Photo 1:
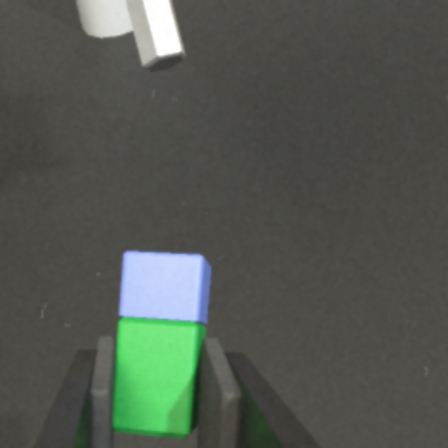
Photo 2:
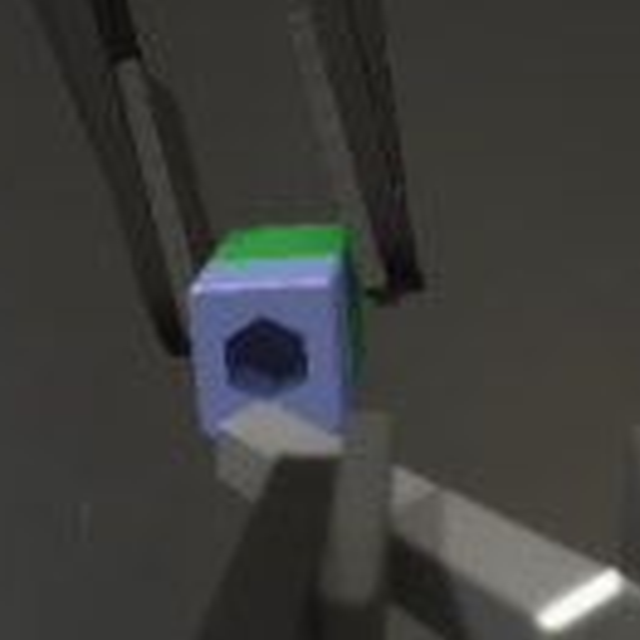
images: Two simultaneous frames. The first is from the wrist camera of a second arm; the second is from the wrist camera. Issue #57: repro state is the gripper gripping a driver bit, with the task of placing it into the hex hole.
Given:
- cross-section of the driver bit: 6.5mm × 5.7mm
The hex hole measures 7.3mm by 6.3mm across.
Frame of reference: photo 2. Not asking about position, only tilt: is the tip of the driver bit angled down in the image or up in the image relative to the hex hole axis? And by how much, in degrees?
down, 8.5°
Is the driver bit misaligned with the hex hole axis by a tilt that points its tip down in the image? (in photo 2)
yes
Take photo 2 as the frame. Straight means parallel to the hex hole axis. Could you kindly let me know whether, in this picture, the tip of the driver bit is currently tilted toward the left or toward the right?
The tip is tilted toward the left.
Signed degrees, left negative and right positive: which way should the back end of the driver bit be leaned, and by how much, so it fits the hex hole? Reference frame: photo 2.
-18.3°
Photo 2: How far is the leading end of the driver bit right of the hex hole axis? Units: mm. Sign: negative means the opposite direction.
3
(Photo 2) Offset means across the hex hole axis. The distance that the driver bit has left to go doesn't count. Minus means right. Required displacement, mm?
3 mm
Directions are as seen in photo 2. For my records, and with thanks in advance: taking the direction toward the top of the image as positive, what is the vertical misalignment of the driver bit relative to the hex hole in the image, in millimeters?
+1 mm
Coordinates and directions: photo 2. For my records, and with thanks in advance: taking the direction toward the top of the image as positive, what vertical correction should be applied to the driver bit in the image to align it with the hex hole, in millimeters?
-1 mm
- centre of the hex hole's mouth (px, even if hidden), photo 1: [169, 258]
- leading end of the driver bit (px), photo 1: [165, 63]
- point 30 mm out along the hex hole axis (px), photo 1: [185, 45]
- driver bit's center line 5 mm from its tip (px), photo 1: [155, 28]
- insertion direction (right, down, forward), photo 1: [-0.07, 1.00, 0.06]
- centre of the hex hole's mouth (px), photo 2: [266, 361]
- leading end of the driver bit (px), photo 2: [259, 449]
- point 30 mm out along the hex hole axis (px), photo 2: [214, 474]
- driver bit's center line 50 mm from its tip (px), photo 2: [500, 593]
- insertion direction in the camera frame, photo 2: [0.04, -0.29, 0.96]
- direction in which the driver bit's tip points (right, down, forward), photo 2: [-0.27, -0.13, 0.95]
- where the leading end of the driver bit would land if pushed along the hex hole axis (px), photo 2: [300, 351]
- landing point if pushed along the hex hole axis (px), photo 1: [150, 257]
